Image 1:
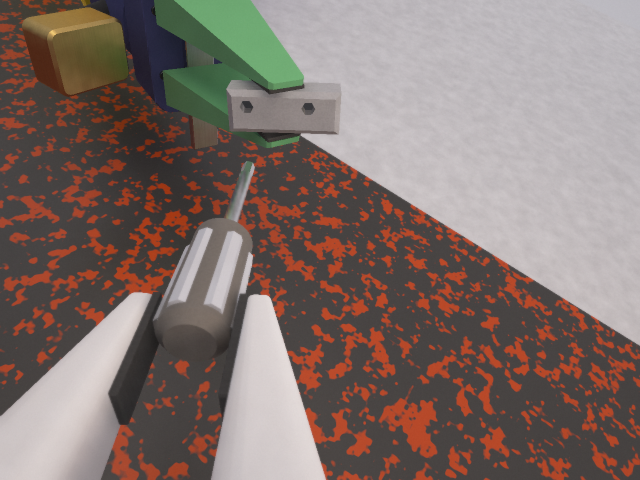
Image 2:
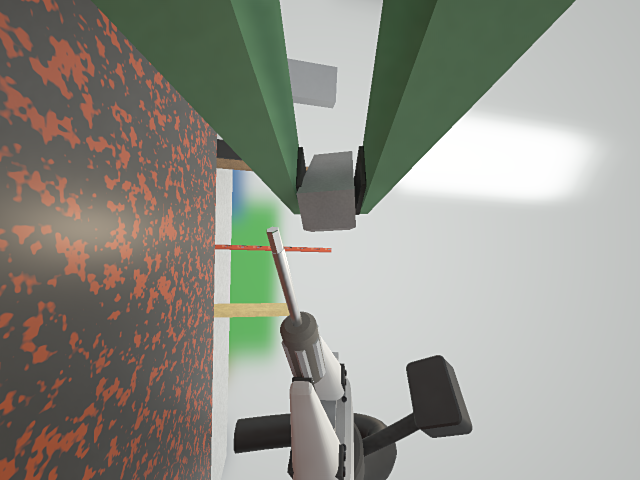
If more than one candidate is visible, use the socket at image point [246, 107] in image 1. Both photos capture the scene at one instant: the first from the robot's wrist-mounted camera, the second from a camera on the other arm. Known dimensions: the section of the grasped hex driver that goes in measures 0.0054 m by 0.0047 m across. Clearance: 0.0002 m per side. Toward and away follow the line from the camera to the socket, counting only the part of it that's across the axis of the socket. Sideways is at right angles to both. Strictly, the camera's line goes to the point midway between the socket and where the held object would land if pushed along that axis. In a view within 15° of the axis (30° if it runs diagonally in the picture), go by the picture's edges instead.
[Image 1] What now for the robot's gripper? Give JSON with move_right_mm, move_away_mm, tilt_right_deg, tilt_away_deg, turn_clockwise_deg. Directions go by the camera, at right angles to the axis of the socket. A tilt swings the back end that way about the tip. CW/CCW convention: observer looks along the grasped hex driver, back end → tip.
{"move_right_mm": -9.3, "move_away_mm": -24.7, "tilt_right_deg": 1, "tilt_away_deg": 0, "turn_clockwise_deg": -15}
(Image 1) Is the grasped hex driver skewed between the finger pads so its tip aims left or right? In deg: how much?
right, 1°
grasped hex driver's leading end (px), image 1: (249, 165)
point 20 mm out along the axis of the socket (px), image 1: (239, 124)
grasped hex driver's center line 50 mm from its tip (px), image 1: (229, 225)
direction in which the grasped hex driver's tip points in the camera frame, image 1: [0.02, -0.56, 0.83]
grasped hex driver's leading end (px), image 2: (272, 229)
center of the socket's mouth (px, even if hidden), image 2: (338, 222)
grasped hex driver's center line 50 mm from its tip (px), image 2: (294, 313)
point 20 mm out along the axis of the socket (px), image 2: (341, 263)
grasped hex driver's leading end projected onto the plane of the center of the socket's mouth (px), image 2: (271, 226)
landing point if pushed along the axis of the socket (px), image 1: (249, 164)
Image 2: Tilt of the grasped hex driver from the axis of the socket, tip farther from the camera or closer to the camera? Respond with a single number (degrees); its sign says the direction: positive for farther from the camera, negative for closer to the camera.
1
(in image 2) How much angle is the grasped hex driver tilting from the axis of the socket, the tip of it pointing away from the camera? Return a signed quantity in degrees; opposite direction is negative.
1
